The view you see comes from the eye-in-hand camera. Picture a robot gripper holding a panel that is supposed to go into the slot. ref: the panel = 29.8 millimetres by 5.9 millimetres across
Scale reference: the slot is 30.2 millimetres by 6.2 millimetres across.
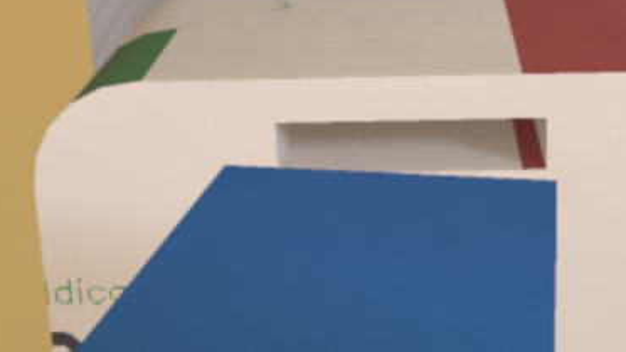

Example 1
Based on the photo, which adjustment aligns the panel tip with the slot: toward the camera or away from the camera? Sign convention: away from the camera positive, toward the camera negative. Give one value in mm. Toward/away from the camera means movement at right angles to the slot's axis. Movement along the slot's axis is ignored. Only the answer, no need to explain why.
5.1
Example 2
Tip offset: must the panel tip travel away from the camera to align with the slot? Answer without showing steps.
Yes
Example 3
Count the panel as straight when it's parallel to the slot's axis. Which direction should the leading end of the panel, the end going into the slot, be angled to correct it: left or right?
left
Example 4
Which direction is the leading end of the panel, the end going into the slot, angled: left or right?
right
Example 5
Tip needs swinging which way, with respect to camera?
Toward the camera.
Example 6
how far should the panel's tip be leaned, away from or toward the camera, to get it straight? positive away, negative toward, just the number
-3°
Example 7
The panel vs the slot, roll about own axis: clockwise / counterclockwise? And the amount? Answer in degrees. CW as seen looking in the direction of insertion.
0 degrees
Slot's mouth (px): [411, 146]
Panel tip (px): [387, 202]
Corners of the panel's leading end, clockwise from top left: [225, 163], [557, 179], [556, 242], [228, 224]
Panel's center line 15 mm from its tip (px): [352, 295]
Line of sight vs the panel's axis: 28 degrees
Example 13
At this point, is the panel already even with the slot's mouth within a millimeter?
No
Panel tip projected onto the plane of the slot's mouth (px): [395, 102]
